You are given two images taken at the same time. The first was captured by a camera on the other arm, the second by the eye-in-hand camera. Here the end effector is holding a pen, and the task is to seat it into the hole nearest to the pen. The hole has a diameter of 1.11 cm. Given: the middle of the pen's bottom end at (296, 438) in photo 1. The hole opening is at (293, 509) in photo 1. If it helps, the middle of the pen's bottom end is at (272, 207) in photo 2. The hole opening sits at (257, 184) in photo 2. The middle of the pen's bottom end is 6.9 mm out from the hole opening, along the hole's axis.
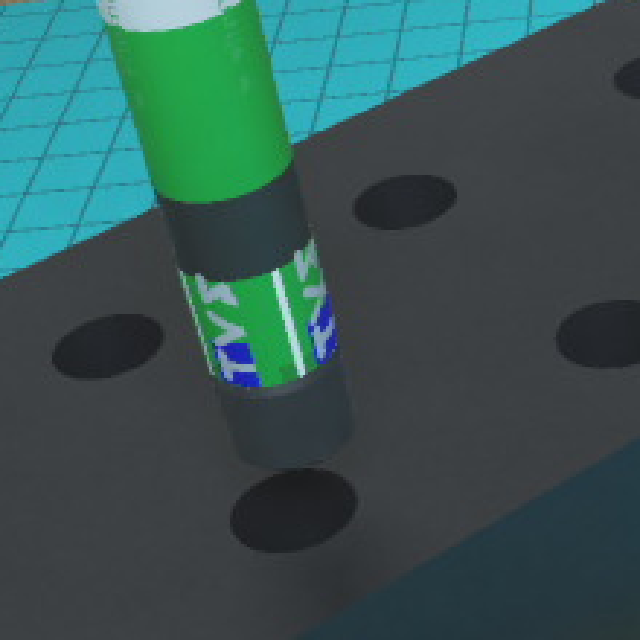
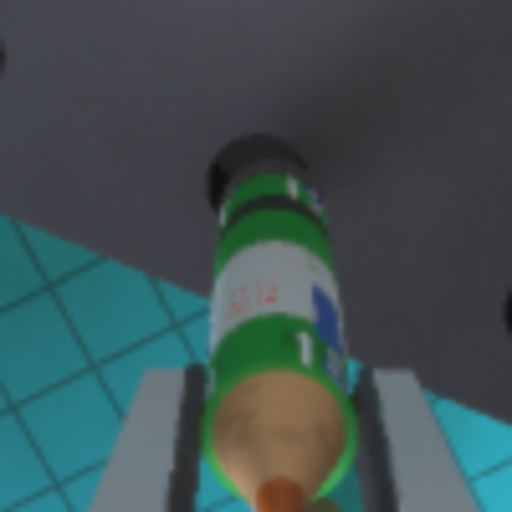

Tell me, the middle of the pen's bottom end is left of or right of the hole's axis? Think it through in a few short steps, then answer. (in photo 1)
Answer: Leading end at (296, 438), hole at (293, 509)
Gap along the axis ≈ 6.9 mm
Pushed straight in, it lands at (313, 501)
Its miss has a component of 21.7 px right
Scale that way ≈ 11.73 px/mm
Offset = 21.7 / 11.73 = 1.8 mm
Answer: right
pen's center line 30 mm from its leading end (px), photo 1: (207, 113)
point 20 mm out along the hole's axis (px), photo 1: (238, 316)
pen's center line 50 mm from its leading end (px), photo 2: (276, 337)
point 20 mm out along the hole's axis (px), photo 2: (257, 224)
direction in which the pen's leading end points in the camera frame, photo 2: [0.02, -0.28, 0.96]
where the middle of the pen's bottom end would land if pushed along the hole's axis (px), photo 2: (272, 194)
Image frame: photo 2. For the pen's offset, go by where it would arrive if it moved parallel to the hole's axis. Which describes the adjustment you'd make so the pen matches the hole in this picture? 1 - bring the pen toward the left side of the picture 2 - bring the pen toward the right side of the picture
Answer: 1
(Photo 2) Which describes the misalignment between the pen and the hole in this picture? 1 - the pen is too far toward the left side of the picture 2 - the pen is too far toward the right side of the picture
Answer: 2
